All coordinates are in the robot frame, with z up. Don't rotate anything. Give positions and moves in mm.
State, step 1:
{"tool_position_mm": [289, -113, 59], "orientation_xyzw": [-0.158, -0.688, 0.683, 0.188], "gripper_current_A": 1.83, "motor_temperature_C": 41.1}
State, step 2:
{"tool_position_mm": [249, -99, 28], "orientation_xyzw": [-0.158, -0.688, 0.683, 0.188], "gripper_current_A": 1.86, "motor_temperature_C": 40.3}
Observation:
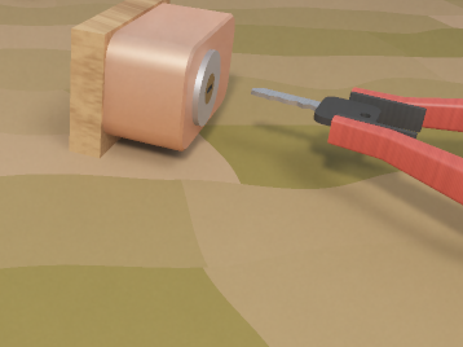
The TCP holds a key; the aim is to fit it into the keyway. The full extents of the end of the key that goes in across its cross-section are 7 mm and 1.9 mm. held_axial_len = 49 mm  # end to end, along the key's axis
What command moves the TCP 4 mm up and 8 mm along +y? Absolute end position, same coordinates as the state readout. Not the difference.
[249, -91, 32]
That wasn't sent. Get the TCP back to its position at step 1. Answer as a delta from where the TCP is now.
[40, -14, 31]
